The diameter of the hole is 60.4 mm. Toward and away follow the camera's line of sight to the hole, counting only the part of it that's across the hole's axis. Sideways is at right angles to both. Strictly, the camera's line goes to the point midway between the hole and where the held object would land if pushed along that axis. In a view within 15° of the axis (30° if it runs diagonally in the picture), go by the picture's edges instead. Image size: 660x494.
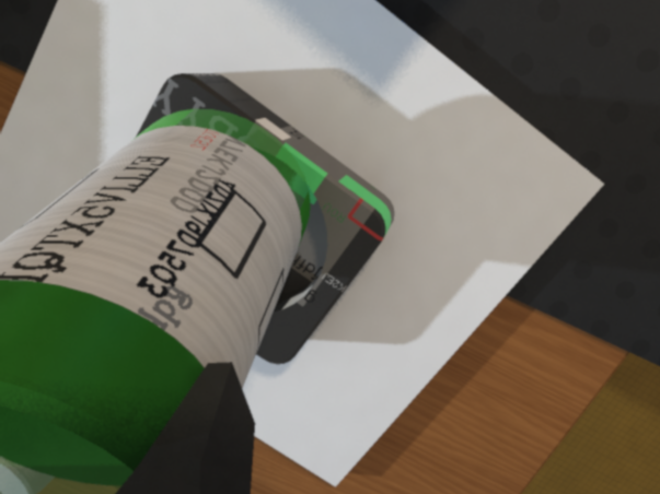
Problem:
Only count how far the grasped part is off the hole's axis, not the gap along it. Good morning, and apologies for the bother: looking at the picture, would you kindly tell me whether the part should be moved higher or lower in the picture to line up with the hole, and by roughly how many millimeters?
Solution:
Lower, by 13.9 mm

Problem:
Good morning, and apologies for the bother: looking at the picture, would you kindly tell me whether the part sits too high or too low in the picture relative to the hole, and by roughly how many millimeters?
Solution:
Too high, by 13.9 mm

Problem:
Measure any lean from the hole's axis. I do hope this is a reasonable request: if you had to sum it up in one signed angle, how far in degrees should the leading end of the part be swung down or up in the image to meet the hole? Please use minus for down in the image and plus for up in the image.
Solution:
-15°

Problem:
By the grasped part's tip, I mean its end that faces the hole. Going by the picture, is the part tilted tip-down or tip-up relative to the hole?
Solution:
tip-up

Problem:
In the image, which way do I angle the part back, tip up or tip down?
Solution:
Tip down

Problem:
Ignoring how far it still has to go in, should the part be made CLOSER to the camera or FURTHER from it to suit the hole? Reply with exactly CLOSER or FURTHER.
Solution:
FURTHER

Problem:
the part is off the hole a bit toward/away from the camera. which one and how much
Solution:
toward, 7.8 mm

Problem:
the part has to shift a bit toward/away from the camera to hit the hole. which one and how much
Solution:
away, 7.8 mm
